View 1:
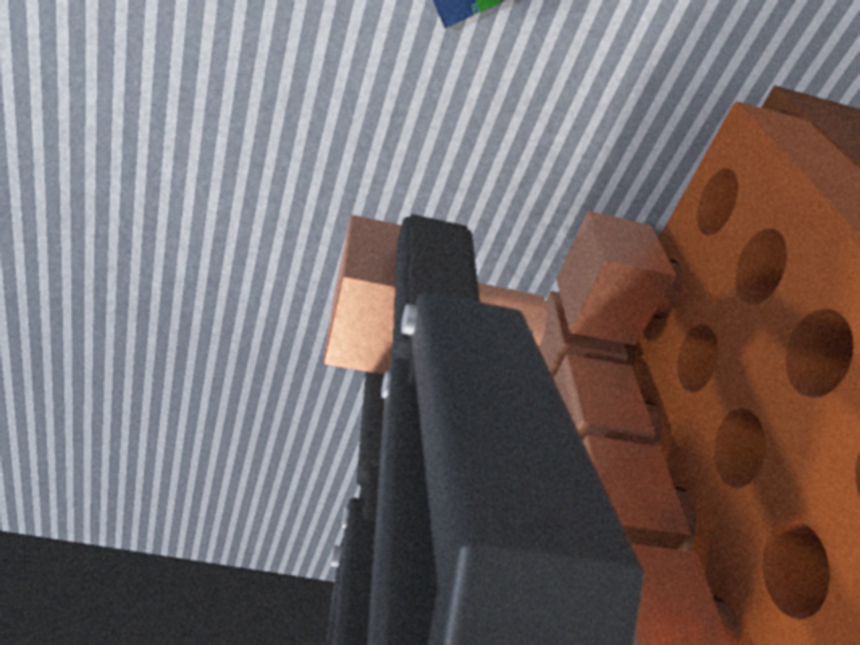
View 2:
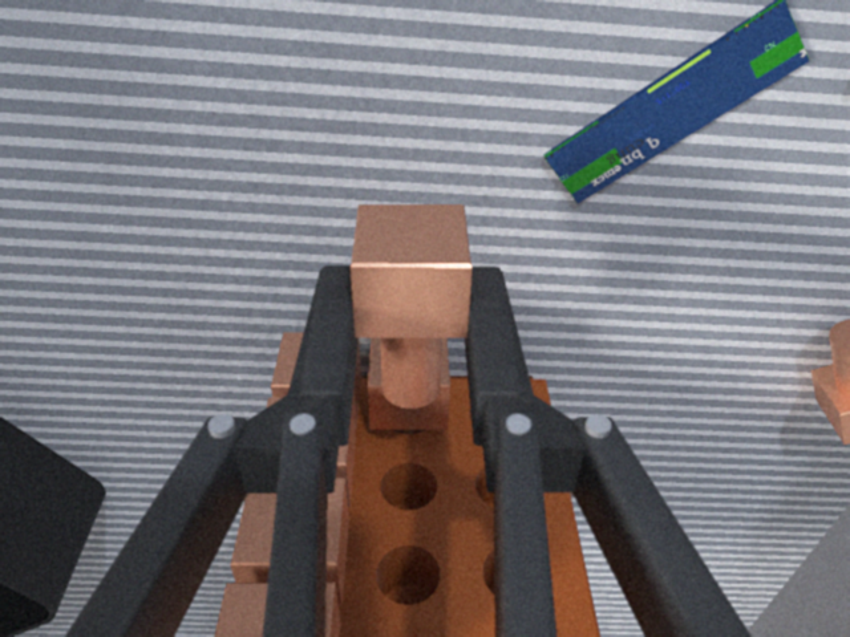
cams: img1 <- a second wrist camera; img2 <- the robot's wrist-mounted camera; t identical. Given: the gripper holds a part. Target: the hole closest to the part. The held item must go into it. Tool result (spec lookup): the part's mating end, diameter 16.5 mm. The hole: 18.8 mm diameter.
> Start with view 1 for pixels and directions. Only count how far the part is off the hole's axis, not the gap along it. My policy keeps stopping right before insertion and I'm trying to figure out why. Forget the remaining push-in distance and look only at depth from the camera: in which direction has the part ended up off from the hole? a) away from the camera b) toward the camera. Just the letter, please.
b
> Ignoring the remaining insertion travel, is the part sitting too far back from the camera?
No.
